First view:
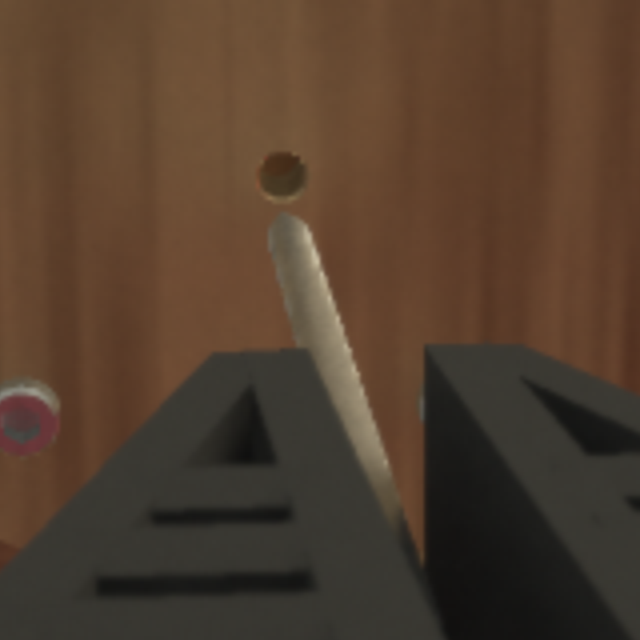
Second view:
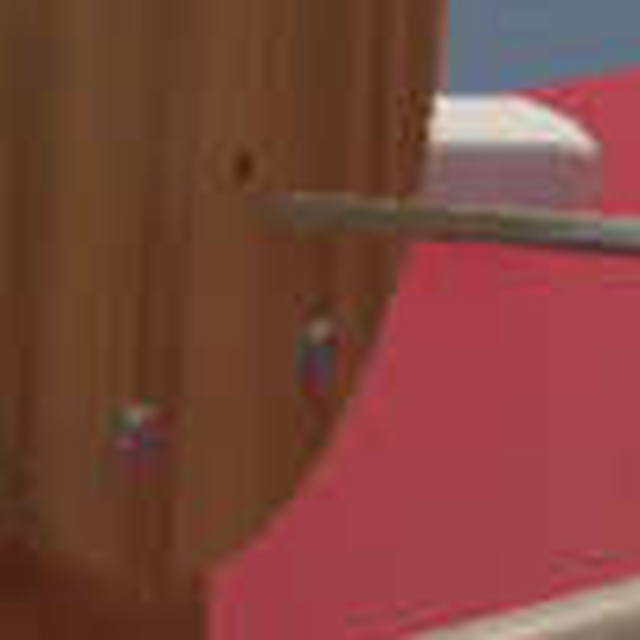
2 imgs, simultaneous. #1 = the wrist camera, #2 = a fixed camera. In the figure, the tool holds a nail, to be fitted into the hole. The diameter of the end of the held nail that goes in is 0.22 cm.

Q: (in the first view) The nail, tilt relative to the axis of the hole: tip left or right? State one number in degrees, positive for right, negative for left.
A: -1
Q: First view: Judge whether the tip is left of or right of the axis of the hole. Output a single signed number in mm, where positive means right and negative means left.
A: -0.5
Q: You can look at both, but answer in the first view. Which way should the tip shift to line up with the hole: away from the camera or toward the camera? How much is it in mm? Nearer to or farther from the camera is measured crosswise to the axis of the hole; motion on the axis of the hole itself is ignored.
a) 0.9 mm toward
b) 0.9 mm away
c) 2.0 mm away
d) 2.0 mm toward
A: d
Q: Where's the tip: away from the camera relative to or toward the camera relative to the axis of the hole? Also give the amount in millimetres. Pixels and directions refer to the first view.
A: away, 2.0 mm
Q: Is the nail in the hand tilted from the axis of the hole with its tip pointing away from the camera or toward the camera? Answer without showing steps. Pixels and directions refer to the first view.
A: away
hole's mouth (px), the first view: [282, 177]
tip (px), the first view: [281, 214]
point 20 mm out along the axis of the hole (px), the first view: [330, 360]
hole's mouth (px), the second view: [245, 172]
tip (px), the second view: [246, 206]
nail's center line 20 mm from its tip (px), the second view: [568, 233]
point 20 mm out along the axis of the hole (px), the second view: [567, 222]
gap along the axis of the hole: 0.2 mm
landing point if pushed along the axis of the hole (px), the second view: [243, 206]
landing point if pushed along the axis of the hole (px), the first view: [281, 213]
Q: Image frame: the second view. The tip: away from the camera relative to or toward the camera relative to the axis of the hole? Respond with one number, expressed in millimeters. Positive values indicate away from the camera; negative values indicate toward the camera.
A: 0.5
